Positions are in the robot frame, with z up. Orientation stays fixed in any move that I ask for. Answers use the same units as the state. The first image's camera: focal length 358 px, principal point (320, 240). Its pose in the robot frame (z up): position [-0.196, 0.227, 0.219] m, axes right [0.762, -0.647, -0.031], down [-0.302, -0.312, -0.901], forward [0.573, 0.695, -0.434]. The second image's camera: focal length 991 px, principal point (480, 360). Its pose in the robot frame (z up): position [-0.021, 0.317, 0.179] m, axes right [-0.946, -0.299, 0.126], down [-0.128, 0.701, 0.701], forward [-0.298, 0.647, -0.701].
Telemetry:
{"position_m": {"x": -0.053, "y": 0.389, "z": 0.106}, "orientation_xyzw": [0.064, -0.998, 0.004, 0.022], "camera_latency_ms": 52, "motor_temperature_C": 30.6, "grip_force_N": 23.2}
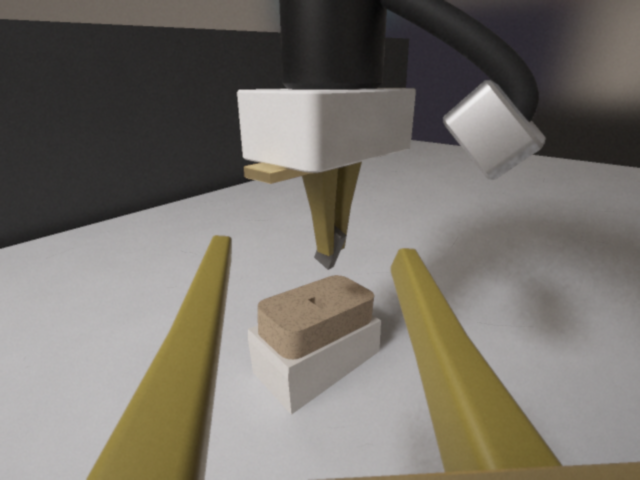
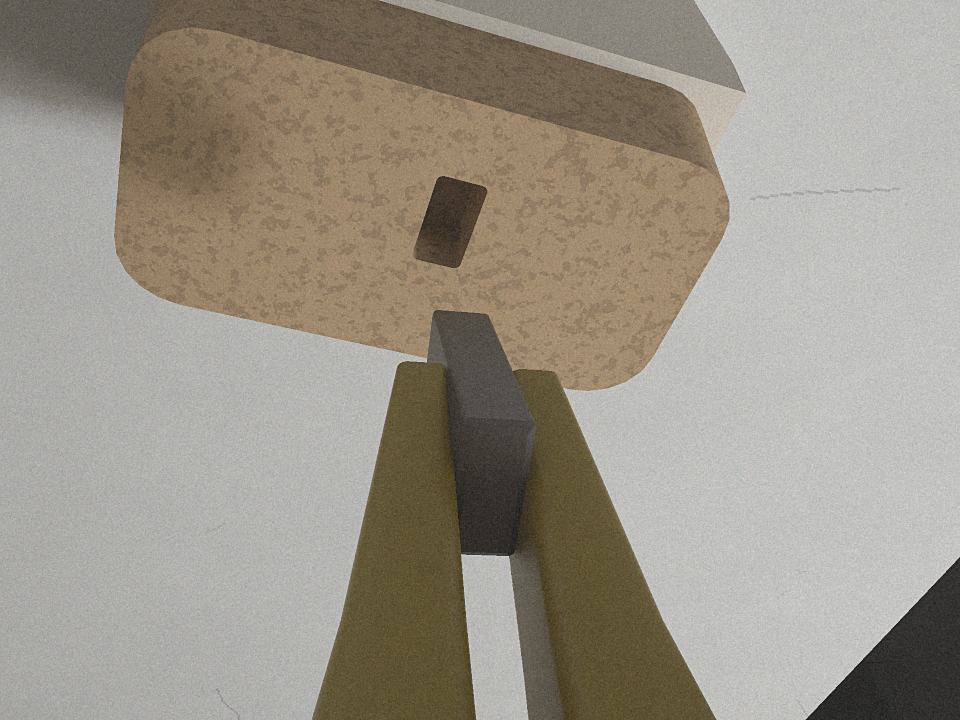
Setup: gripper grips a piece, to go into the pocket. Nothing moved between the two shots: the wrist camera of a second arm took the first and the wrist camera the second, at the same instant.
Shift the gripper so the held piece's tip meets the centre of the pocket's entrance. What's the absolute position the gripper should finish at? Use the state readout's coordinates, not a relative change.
{"x": -0.057, "y": 0.392, "z": 0.073}
